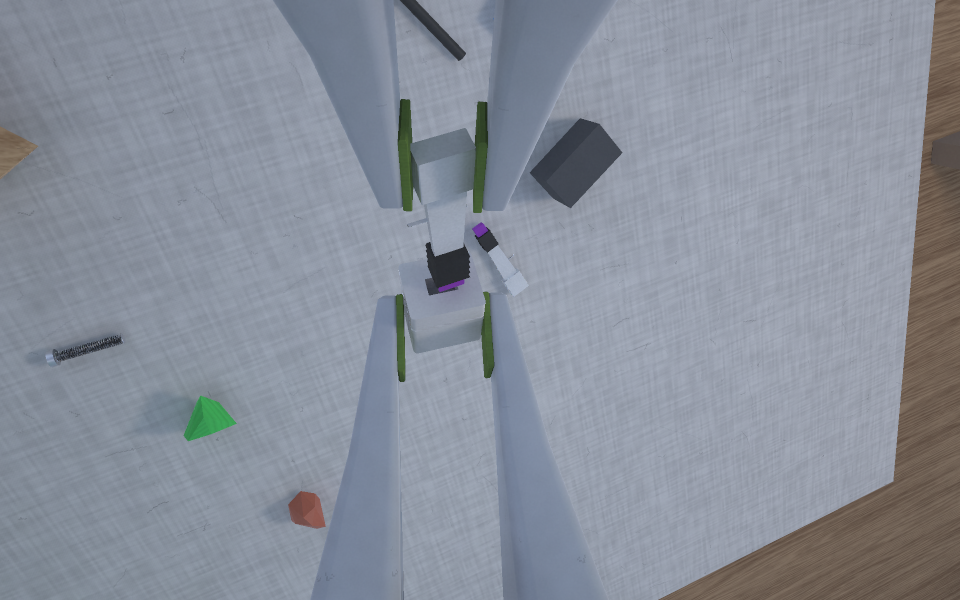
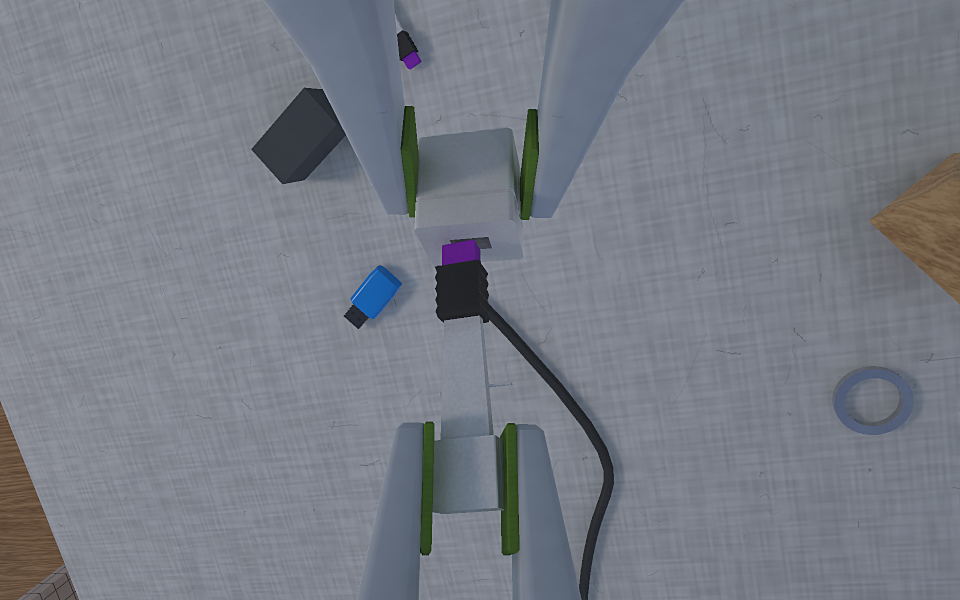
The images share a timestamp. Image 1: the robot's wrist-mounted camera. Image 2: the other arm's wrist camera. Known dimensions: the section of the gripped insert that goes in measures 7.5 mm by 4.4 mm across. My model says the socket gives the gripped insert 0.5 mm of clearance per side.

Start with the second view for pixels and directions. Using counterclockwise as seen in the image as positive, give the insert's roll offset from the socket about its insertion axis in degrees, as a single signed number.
6.8
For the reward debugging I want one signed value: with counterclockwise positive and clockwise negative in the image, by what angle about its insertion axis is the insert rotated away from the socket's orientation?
6.8°
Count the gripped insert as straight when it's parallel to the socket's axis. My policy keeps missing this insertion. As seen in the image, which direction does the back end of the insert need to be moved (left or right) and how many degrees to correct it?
Left, 2.1 degrees
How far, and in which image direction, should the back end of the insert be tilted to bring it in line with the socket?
2.1° to the left
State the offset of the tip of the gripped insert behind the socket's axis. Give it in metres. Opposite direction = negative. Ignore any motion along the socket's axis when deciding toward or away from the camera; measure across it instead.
0.000
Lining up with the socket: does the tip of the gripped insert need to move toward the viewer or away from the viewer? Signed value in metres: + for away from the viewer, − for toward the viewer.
0.000
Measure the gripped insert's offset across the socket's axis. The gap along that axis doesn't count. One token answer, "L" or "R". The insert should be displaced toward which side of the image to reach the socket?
R
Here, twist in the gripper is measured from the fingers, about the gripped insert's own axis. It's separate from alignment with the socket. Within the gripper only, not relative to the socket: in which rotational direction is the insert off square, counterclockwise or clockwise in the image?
Counterclockwise
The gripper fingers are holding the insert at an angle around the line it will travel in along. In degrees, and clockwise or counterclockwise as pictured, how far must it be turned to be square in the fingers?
21.3 degrees, clockwise
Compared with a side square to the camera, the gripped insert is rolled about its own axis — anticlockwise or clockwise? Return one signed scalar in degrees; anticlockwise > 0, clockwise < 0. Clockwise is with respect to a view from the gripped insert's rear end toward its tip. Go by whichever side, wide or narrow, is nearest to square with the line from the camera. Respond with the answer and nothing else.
17.3
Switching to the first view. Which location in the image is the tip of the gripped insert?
[449, 282]
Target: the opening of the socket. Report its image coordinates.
[441, 284]
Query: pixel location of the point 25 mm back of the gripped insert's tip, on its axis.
[446, 231]
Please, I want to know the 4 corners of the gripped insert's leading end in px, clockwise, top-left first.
[434, 280], [458, 271], [464, 284], [439, 292]
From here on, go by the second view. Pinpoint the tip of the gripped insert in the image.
[461, 246]
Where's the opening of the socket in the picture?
[471, 244]
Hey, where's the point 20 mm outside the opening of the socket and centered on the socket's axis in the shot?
[470, 329]
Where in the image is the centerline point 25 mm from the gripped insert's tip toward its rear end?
[464, 354]
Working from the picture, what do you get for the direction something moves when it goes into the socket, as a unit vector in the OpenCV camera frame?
[0.00, -0.92, 0.39]
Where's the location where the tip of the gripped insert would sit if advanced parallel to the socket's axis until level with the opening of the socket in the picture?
[461, 245]
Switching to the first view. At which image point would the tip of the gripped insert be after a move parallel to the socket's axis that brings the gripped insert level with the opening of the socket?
[449, 282]
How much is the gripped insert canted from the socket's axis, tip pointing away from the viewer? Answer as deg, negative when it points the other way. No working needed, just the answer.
-0.7
